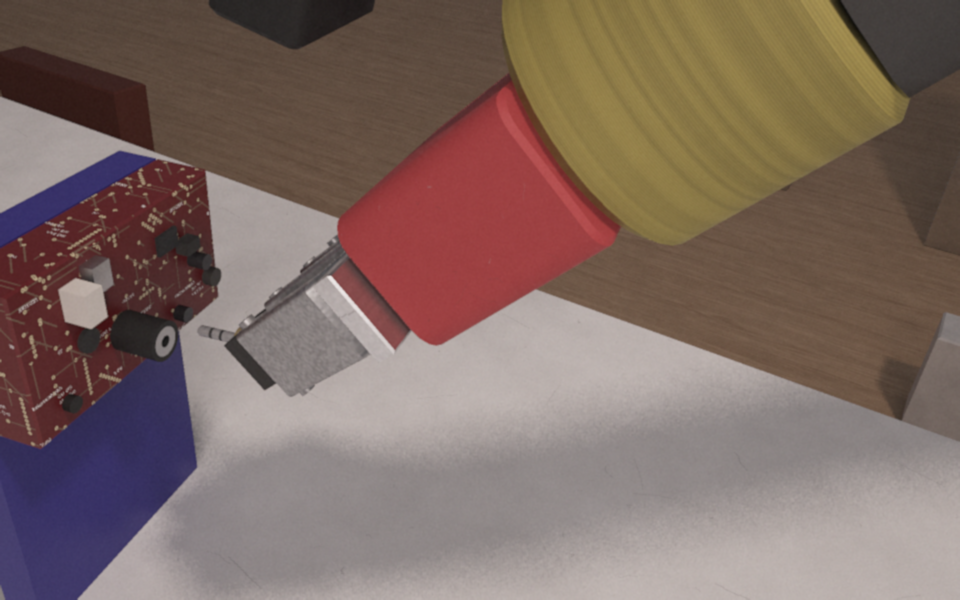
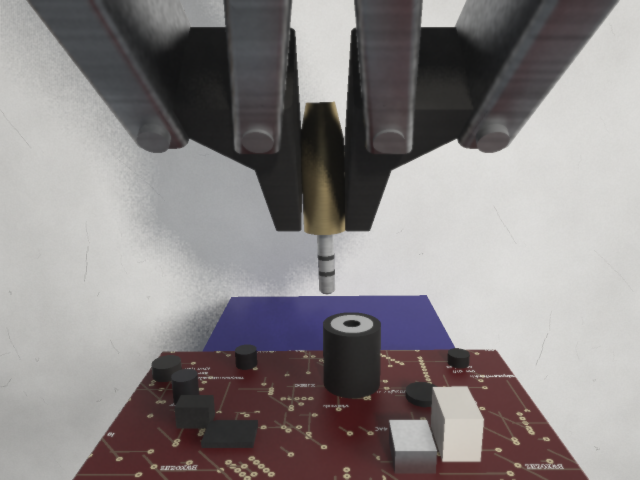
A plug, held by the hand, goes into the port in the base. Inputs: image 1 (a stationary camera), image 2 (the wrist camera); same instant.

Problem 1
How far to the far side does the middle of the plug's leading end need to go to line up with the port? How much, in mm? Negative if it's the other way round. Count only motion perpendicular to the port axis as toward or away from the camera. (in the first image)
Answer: -2.0
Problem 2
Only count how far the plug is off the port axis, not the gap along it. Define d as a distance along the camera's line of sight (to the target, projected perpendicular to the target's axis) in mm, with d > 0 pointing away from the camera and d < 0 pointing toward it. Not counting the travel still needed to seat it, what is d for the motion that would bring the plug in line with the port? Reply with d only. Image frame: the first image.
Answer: -2.0
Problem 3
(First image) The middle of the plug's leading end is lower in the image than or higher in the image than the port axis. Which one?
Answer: Higher
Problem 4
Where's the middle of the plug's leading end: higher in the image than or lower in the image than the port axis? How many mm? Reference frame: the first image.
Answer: Higher, 6.2 mm
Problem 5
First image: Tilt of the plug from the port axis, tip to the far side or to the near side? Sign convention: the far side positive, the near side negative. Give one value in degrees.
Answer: -0.2
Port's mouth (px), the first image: (165, 341)
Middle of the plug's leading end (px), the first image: (199, 330)
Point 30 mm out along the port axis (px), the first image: (250, 365)
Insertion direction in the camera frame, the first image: [-0.94, -0.23, 0.24]
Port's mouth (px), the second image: (351, 323)
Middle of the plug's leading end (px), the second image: (327, 292)
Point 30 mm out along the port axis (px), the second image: (352, 193)
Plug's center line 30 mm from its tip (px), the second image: (322, 152)
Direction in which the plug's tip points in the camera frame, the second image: [0.04, 0.96, 0.28]
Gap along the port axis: 9.0 mm
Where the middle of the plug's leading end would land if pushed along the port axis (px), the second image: (327, 330)
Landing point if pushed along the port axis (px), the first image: (174, 323)
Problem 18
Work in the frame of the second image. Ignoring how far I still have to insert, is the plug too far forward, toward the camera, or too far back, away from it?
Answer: It's too far forward.
